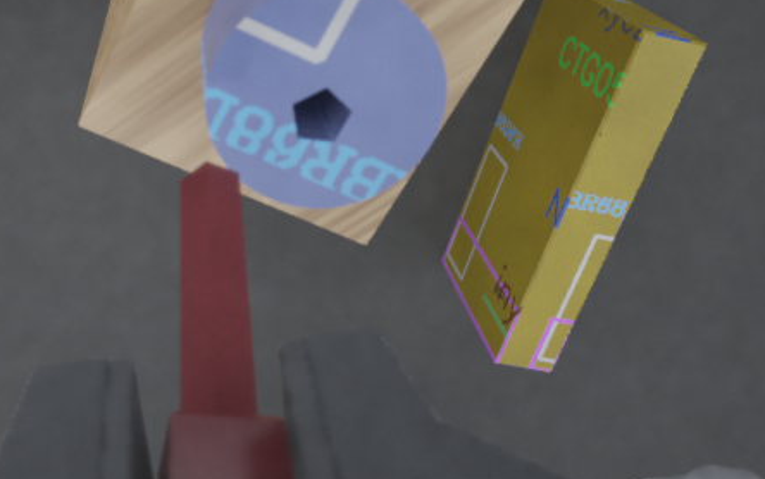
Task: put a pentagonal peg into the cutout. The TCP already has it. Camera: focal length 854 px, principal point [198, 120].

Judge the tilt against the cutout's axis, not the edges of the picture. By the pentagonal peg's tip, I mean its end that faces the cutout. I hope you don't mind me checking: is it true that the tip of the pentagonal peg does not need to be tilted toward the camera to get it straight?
Yes
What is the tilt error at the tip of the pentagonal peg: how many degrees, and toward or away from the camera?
16° toward the camera
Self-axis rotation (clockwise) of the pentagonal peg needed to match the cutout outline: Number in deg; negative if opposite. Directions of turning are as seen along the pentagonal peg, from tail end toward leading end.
+18
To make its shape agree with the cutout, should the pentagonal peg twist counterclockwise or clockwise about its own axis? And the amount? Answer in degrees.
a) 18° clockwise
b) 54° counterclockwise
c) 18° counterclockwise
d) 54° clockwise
a
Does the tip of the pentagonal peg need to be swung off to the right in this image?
No.
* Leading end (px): [211, 183]
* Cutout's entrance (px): [320, 117]
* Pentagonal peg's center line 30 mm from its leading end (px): [220, 424]
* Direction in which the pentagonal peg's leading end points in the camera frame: [-0.02, -0.64, 0.77]
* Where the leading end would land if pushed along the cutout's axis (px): [207, 129]
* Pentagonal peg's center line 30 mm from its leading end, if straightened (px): [225, 355]
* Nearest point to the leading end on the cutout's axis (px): [341, 169]
